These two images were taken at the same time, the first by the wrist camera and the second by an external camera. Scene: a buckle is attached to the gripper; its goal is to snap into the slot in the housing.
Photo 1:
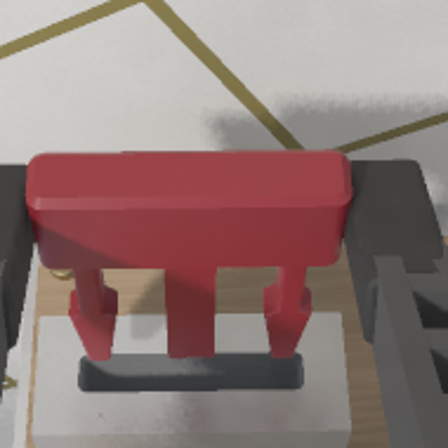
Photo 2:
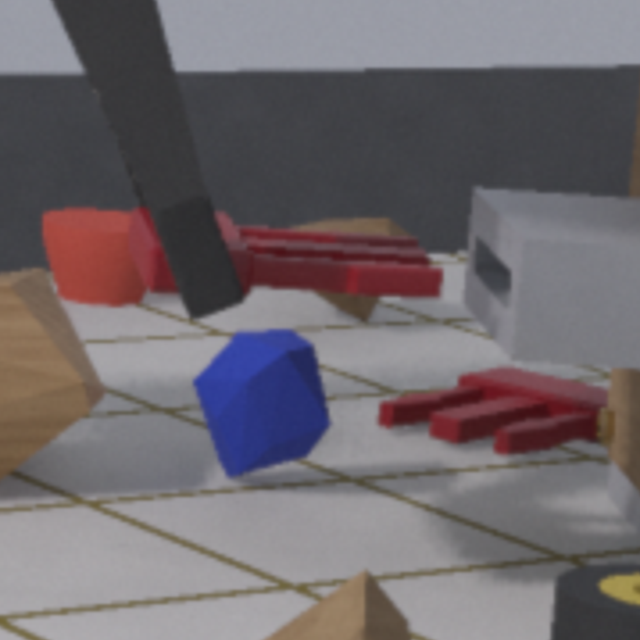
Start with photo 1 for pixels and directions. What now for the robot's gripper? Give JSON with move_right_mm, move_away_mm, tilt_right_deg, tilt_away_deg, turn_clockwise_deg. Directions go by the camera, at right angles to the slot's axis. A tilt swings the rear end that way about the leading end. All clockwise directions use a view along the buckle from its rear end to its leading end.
{"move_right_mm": 0.0, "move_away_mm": 0.0, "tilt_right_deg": 0, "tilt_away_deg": 0, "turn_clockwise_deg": 0}
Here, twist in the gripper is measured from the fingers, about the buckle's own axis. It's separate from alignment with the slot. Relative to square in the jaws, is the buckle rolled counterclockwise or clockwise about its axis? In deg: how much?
0°
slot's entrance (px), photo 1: (191, 371)
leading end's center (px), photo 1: (190, 343)
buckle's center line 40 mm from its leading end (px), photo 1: (189, 201)
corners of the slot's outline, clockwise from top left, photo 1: (79, 354), (302, 351), (305, 389), (77, 392)
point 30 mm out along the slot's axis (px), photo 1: (190, 281)
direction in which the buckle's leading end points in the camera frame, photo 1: [-0.01, 0.57, 0.82]
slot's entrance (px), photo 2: (491, 271)
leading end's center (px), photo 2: (428, 267)
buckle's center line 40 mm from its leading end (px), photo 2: (176, 251)
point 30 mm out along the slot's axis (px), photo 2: (303, 259)
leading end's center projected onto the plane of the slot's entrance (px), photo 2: (491, 271)
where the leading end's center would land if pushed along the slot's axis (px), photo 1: (191, 371)
